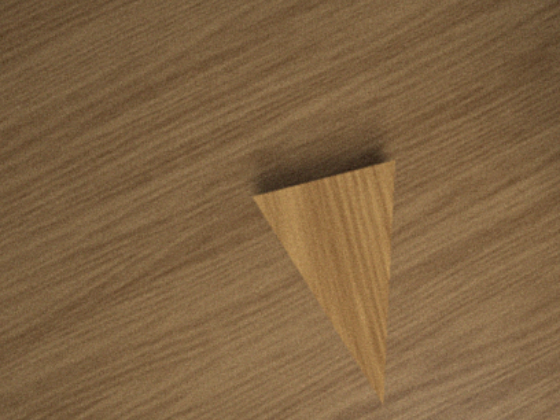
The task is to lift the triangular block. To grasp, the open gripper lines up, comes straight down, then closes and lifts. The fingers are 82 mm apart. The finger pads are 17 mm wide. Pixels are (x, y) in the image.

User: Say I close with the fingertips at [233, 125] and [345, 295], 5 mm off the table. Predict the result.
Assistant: A finger hits the triangular block on the way in.
